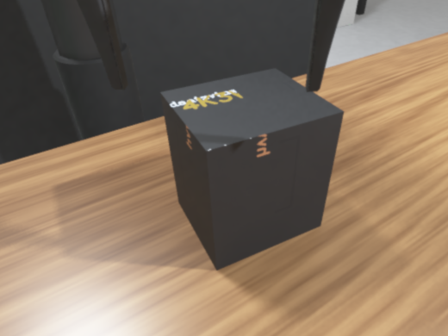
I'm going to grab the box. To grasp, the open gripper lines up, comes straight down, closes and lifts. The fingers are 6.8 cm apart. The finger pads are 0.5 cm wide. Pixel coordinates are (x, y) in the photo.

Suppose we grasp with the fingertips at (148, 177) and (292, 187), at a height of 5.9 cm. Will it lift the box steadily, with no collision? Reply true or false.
false
